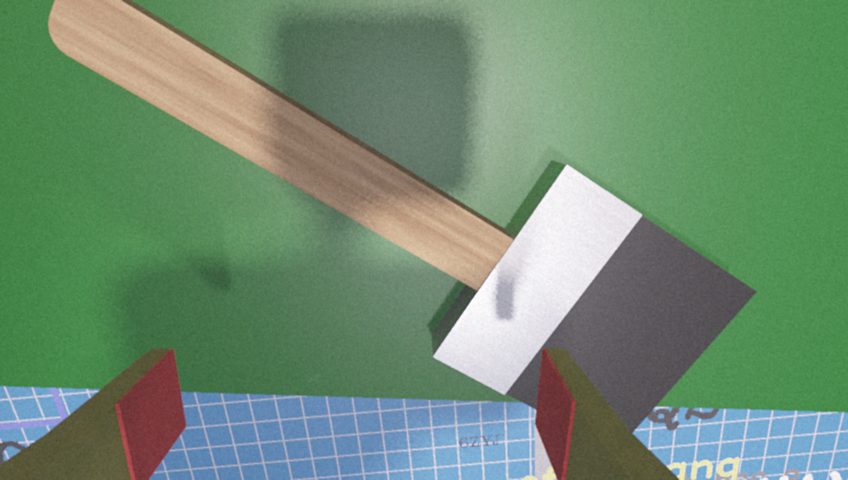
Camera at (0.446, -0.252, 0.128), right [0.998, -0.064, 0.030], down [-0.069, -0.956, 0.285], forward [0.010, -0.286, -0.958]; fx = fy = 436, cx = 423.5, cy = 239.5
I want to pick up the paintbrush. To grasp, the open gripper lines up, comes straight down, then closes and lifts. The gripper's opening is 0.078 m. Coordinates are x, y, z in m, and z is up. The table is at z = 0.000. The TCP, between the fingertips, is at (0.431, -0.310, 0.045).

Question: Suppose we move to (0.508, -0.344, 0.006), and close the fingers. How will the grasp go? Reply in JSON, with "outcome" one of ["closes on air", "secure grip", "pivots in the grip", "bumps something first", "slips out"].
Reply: {"outcome": "bumps something first"}
